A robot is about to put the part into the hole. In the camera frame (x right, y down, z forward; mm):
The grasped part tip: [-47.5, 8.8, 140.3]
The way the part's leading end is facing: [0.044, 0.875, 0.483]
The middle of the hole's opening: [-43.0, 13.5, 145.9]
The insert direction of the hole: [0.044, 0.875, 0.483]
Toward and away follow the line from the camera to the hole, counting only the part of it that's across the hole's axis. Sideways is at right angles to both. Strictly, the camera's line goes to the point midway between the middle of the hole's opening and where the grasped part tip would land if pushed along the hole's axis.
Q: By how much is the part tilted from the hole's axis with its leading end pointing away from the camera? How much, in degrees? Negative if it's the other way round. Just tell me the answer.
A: 0

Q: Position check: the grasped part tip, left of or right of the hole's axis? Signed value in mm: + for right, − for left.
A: -5

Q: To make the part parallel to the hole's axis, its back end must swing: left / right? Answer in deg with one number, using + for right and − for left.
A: 0

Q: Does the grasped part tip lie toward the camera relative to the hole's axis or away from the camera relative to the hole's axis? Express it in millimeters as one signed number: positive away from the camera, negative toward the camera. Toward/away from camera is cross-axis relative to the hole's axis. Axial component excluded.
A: -1
